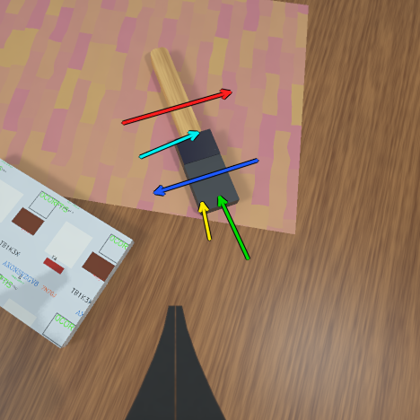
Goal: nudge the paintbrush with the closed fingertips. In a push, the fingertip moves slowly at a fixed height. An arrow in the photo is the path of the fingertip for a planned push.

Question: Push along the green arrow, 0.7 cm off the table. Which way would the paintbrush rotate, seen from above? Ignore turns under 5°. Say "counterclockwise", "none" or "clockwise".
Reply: none
